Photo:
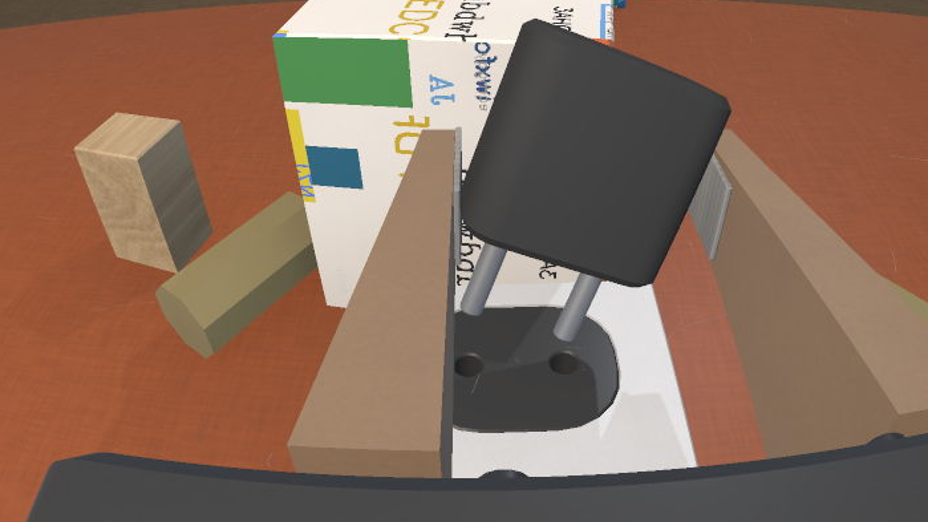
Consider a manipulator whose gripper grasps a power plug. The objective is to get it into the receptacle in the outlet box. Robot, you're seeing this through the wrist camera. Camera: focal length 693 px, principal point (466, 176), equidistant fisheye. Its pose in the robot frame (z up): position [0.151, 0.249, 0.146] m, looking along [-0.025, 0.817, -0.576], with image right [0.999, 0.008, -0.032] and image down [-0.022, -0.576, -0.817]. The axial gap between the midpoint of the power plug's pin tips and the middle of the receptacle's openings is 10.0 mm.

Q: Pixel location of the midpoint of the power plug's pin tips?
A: (517, 324)

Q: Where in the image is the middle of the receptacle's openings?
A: (516, 363)

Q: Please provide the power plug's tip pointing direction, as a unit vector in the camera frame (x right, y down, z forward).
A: [-0.34, 0.90, 0.28]

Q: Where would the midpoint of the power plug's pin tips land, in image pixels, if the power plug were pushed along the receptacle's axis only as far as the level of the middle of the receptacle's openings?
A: (516, 358)

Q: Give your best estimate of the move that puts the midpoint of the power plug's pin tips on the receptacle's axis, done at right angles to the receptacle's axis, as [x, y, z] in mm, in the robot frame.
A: [0.0, -1.5, 0.0]

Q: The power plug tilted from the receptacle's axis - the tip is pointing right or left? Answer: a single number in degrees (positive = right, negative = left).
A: -20

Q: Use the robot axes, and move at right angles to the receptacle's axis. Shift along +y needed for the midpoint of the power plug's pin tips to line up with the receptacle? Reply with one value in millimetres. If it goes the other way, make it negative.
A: -1.5

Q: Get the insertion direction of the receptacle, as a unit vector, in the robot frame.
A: [0.00, 0.00, -1.00]

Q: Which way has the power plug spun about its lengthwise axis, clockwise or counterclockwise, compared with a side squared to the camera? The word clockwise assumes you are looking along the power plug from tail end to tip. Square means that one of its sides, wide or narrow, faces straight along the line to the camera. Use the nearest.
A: counterclockwise

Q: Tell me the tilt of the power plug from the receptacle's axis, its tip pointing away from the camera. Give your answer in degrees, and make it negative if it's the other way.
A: -20

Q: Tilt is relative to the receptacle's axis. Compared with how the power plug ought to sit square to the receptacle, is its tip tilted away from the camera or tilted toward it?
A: Toward it

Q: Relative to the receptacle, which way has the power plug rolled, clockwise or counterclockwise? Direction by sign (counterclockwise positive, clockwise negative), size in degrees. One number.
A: 0

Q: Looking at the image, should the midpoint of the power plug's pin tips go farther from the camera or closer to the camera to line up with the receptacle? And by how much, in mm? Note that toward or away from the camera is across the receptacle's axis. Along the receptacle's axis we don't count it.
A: closer, 1.5 mm

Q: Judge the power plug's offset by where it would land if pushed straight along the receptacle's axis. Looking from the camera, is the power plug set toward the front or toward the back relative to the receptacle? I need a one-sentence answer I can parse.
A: It is set toward the back.
